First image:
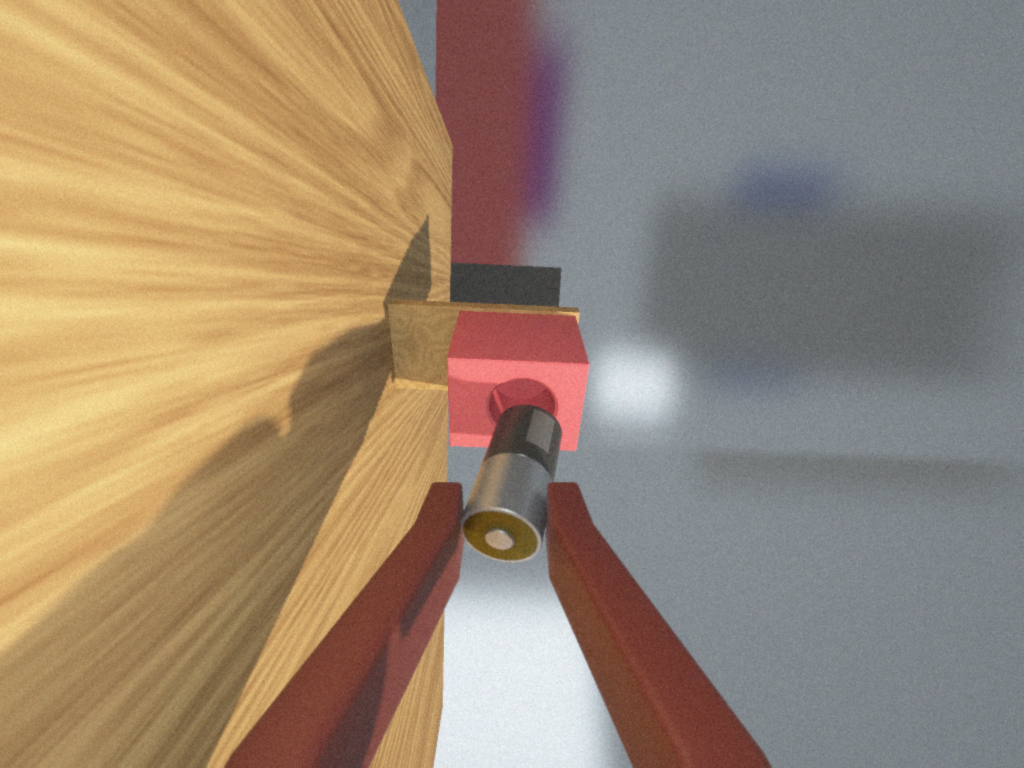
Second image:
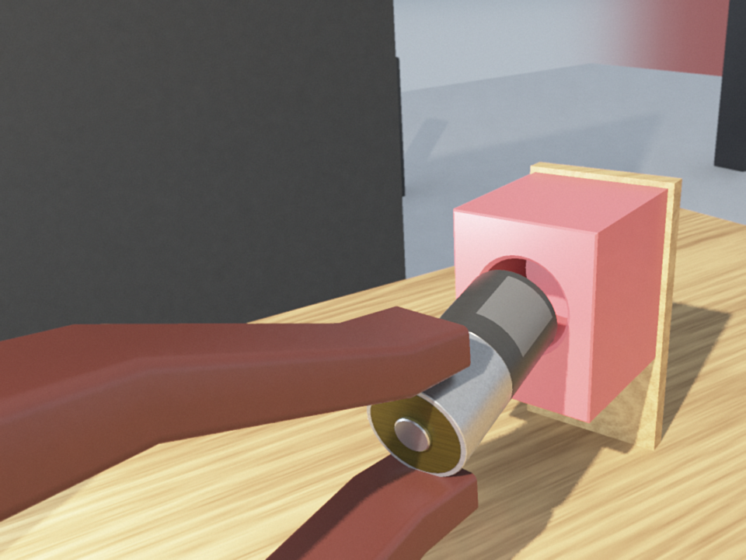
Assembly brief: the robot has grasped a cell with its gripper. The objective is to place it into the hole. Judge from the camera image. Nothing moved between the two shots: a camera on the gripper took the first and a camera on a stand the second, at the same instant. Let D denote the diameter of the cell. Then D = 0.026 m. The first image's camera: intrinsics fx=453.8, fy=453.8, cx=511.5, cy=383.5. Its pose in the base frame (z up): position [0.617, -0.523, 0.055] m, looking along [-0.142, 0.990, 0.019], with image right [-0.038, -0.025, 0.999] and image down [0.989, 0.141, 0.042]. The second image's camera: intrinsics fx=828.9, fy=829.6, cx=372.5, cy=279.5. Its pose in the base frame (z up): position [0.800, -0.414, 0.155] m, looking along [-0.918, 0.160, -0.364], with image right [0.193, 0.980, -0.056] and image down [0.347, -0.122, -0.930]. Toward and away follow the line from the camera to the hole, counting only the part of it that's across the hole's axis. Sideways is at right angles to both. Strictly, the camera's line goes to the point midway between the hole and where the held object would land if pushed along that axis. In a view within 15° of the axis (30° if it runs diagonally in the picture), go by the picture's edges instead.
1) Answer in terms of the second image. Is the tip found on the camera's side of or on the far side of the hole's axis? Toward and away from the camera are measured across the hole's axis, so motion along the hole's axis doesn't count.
camera's side
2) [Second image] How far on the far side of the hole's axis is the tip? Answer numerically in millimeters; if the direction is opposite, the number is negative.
-4
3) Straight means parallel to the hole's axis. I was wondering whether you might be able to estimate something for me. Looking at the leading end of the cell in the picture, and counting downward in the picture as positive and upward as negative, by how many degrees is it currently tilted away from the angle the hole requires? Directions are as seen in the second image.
-12°
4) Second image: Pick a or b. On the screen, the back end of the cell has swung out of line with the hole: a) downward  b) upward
a
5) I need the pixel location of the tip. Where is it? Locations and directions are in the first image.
(529, 430)
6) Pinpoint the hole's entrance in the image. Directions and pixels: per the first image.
(521, 408)
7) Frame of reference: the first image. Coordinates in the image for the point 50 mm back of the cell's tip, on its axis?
(499, 537)
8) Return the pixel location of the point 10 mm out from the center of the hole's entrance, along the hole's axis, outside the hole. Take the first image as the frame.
(522, 423)
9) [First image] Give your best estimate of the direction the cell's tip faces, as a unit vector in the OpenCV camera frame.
[0.21, -0.57, 0.79]
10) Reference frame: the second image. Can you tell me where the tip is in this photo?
(511, 311)
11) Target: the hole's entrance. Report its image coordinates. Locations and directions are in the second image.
(520, 306)
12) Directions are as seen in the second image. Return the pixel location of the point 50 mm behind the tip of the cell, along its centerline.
(414, 432)
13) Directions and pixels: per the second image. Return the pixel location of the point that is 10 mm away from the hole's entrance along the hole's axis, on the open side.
(501, 319)
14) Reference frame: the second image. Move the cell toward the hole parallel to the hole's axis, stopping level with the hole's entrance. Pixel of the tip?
(530, 299)
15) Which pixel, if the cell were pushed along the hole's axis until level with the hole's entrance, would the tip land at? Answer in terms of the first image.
(528, 415)
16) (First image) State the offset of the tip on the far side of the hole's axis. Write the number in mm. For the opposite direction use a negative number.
3
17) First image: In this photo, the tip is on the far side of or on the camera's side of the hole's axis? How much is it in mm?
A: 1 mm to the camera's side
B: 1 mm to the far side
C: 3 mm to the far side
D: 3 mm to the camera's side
C
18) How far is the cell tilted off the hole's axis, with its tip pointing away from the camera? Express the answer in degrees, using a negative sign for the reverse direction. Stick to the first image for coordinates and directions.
-3
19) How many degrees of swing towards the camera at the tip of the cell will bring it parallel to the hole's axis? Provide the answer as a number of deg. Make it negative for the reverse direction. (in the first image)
-3
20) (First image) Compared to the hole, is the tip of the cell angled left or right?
Right.
